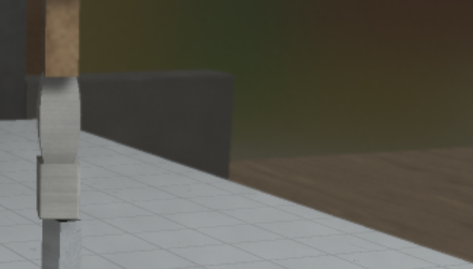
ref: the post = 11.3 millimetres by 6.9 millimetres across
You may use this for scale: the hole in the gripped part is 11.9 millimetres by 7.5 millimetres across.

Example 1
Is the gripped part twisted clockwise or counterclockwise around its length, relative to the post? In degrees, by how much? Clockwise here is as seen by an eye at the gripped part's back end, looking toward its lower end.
Clockwise, 23.3°
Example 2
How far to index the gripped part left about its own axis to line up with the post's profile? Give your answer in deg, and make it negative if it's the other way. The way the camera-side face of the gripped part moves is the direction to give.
-23.3
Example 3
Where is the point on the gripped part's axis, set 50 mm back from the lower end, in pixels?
x=59, y=36
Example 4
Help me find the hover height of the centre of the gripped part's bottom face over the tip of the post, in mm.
1 mm
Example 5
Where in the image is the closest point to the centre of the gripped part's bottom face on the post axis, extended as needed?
x=62, y=213
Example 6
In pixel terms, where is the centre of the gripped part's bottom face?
x=57, y=213
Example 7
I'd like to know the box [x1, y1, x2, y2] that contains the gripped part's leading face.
[36, 208, 79, 219]
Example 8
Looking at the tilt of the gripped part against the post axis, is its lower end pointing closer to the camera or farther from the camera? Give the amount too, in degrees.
Closer, 0.5°
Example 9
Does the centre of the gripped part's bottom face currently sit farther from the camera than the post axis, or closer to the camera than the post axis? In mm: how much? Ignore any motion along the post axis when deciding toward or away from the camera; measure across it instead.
Closer, 1 mm
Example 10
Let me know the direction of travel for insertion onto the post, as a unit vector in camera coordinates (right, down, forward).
[-0.01, 0.97, 0.23]
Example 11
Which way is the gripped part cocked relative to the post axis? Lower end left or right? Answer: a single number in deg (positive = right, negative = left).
0.9
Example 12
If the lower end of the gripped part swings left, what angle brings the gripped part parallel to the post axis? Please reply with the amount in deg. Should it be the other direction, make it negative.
0.9
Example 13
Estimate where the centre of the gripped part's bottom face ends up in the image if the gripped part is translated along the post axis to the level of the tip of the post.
x=57, y=218
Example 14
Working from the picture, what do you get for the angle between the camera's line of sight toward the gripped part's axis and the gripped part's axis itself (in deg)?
78.5°
